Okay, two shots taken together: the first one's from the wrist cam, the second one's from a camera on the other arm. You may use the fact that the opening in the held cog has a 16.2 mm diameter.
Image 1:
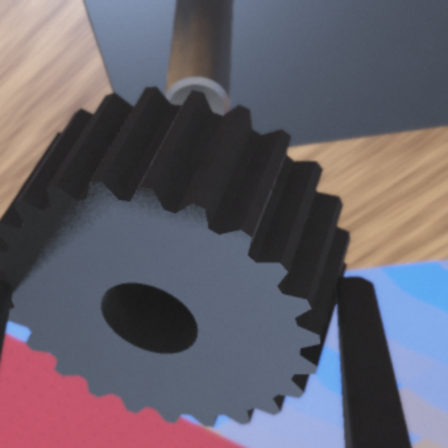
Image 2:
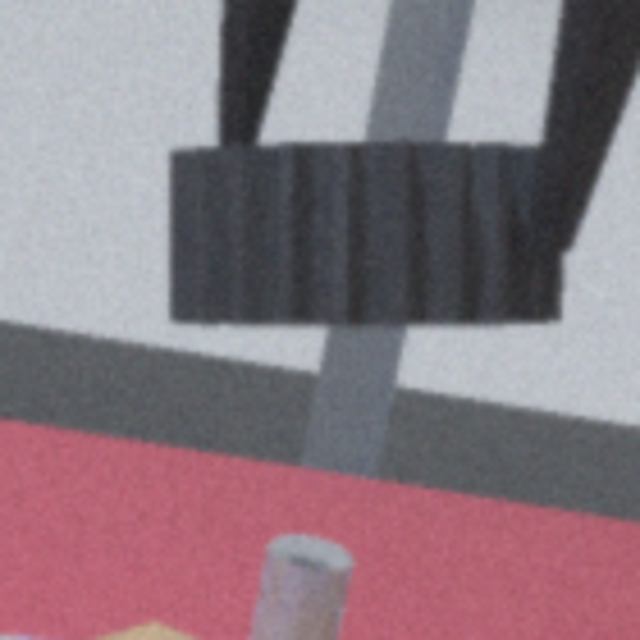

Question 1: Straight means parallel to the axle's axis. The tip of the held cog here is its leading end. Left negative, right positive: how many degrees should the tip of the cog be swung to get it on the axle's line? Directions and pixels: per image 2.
-11°
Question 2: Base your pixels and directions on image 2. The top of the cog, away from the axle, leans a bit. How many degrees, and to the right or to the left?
11° to the left
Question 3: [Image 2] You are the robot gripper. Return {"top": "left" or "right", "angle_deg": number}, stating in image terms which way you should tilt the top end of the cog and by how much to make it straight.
{"top": "right", "angle_deg": 11}
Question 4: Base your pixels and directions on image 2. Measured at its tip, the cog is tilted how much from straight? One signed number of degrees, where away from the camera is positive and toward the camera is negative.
-10°
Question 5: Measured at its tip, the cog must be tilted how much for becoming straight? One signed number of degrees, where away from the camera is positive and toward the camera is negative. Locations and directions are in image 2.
+10°
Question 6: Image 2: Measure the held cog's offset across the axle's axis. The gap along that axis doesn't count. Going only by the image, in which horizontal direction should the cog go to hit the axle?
Leftward
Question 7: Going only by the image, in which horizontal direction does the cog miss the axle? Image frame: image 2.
Rightward
